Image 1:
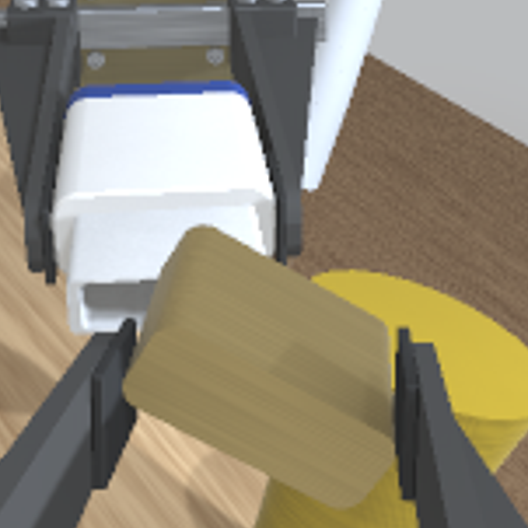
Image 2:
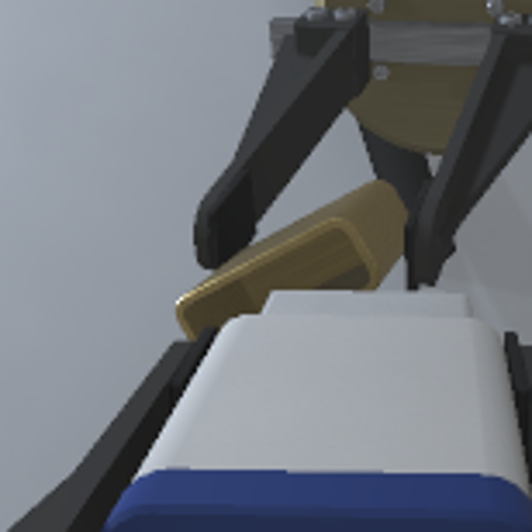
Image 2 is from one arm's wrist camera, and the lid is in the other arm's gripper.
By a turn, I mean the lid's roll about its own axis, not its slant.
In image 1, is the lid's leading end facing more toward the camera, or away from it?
away
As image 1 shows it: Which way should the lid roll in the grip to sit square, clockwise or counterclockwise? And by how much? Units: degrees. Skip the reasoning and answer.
counterclockwise, 31°
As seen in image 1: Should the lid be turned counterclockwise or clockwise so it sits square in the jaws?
counterclockwise
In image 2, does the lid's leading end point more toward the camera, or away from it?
toward
